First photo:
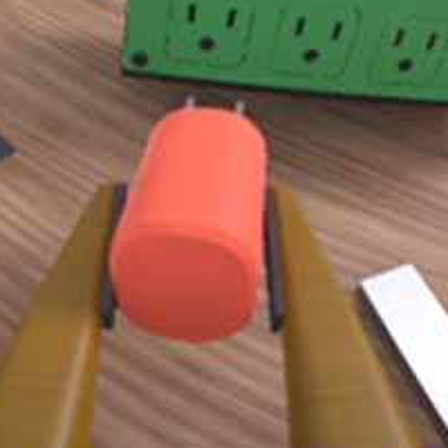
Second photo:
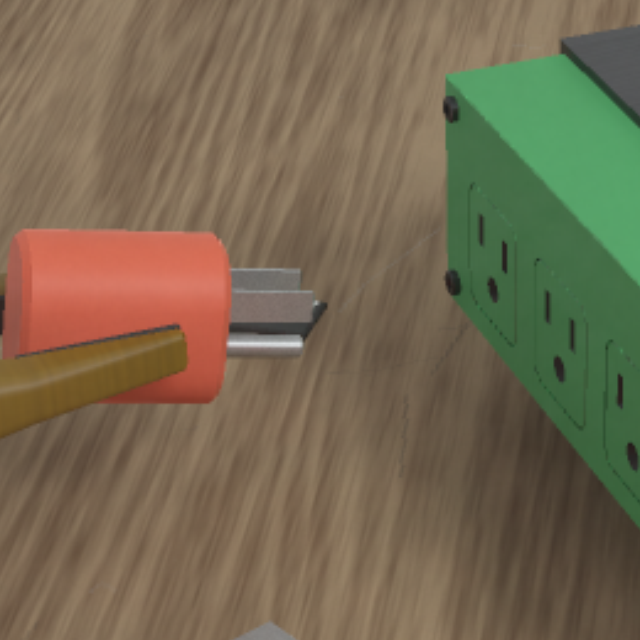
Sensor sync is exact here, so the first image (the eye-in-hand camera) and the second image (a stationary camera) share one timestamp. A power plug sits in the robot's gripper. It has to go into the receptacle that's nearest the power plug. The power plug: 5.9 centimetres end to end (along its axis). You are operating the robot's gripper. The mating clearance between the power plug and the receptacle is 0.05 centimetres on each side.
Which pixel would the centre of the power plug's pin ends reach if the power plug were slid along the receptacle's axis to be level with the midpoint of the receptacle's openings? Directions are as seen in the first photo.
(212, 37)
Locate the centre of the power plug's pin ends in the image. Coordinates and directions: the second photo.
(304, 319)
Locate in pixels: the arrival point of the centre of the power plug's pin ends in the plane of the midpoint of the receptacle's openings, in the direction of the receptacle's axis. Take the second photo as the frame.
(495, 280)
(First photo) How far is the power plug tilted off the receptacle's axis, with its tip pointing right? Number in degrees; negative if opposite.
6
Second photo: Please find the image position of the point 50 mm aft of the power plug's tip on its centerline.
(56, 316)
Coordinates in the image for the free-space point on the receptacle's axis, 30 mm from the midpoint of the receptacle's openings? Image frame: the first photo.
(209, 88)
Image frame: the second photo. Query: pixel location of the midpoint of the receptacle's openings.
(492, 265)
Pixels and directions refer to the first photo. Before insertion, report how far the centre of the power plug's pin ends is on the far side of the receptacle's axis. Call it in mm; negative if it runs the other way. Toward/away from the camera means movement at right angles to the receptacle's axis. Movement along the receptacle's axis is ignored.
3.1
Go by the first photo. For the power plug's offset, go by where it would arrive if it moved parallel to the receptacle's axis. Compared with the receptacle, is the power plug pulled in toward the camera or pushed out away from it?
Pushed out
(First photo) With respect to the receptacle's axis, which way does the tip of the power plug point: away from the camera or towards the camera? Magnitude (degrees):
away, 10°
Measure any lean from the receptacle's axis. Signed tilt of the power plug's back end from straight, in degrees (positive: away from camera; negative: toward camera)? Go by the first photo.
-10°
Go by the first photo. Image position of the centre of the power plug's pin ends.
(214, 125)
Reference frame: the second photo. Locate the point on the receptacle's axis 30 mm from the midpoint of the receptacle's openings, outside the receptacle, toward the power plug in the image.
(357, 292)
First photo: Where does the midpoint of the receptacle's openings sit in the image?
(209, 29)
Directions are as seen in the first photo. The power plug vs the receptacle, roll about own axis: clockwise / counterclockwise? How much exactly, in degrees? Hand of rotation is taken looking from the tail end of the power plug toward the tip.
counterclockwise, 7°
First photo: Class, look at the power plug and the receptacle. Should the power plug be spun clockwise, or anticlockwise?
clockwise
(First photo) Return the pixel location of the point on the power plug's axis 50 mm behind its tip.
(188, 261)
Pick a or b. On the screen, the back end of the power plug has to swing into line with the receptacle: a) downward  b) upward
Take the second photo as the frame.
a
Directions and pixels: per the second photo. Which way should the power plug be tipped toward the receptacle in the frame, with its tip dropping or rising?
rising
